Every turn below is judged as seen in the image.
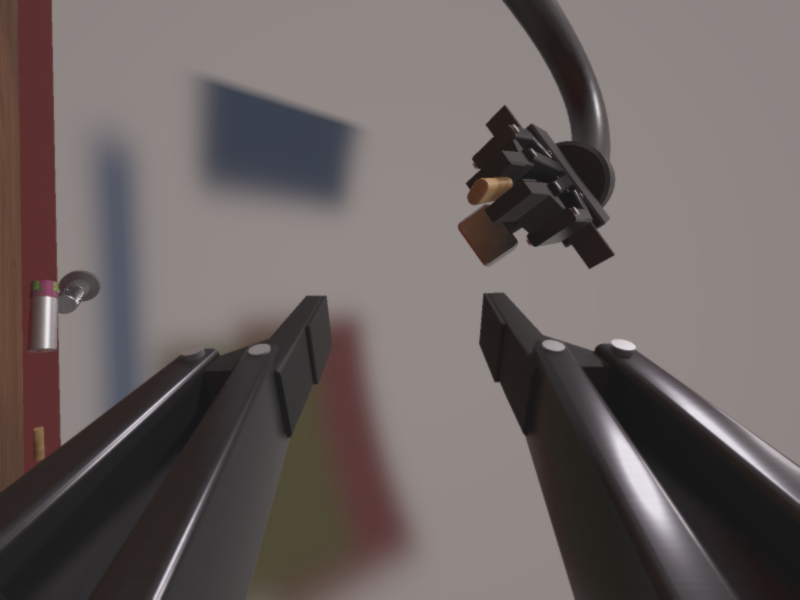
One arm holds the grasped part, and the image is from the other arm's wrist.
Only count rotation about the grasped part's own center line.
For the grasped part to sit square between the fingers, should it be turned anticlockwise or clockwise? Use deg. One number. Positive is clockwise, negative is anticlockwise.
17
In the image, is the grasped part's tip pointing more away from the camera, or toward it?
Toward
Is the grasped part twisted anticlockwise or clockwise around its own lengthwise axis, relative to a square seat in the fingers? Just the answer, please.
Anticlockwise
